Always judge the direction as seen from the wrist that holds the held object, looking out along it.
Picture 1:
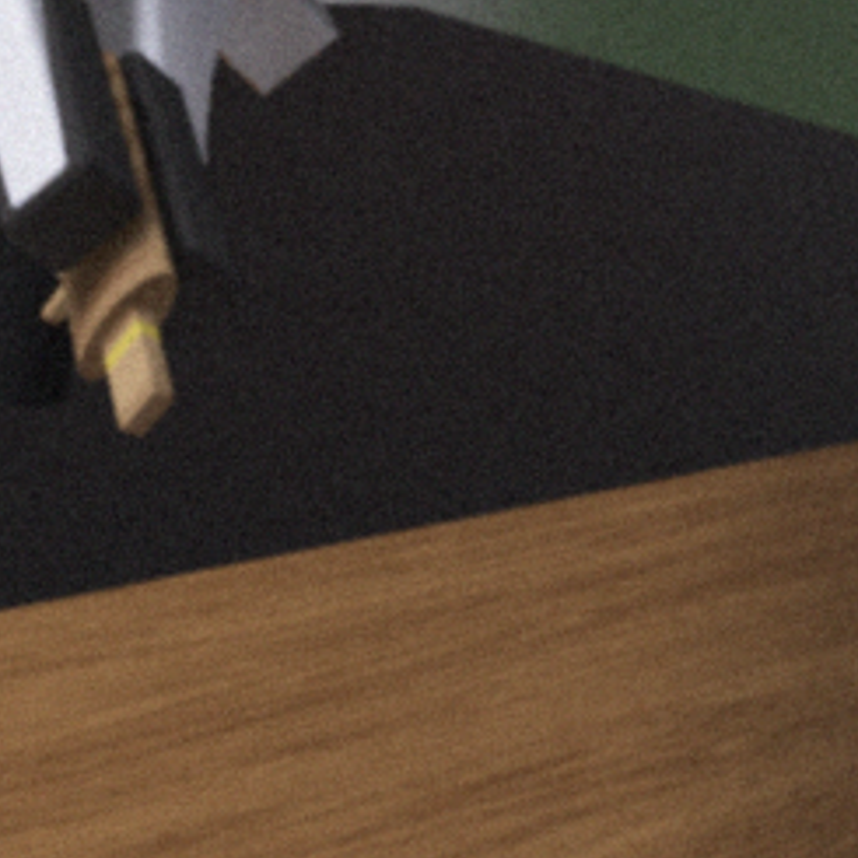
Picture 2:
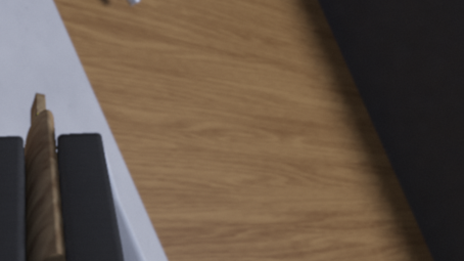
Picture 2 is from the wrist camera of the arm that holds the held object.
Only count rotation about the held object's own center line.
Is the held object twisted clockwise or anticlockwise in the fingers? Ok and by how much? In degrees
17° clockwise
